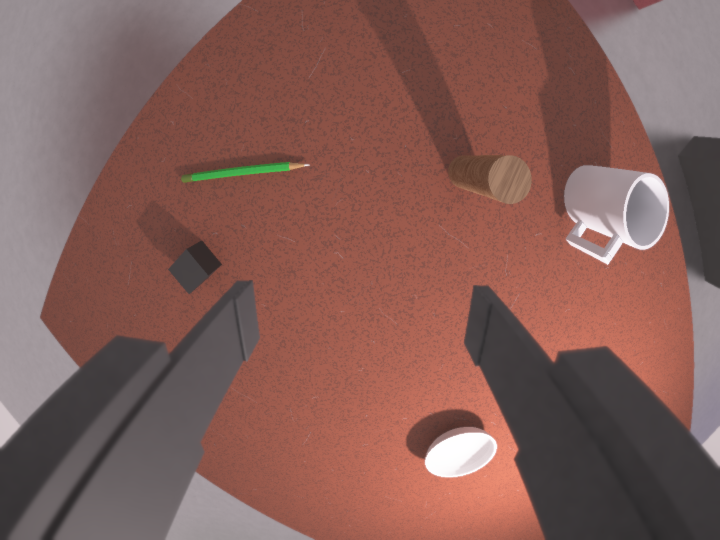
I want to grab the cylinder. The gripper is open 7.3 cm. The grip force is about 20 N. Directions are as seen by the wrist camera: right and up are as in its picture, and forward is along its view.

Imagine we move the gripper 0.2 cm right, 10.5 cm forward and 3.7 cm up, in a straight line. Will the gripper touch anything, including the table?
No.

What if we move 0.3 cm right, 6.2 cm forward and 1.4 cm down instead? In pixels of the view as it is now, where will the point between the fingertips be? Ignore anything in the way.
(366, 324)

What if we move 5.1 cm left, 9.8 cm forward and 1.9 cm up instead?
(283, 262)
